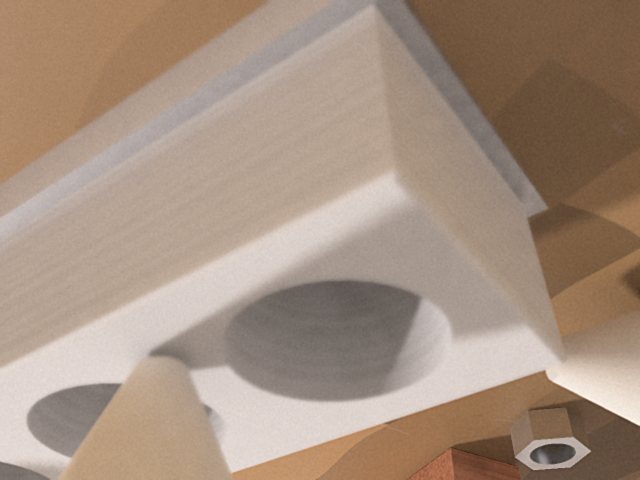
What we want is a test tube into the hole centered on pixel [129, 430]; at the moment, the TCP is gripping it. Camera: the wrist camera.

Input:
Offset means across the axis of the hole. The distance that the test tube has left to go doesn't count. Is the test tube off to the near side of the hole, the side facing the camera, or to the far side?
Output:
near

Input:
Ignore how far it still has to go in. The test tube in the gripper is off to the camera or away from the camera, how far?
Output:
To the camera, 19 mm.

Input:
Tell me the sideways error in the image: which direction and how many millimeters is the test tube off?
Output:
Right, 3 mm

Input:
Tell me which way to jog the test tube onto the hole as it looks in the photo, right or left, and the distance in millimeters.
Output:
Left, 3 millimeters

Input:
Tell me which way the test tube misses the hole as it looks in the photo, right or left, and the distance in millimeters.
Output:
Right, 3 millimeters

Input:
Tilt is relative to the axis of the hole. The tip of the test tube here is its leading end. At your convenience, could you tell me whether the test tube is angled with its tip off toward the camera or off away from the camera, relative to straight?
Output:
Away

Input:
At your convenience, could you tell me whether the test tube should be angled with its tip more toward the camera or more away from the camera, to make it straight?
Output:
Toward
